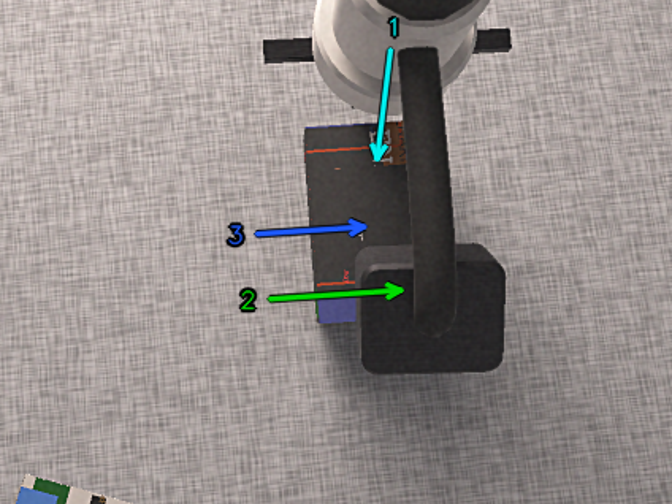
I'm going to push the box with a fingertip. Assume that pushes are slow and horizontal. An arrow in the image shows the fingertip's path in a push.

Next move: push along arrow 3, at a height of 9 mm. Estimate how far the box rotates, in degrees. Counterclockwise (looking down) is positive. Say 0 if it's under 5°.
0
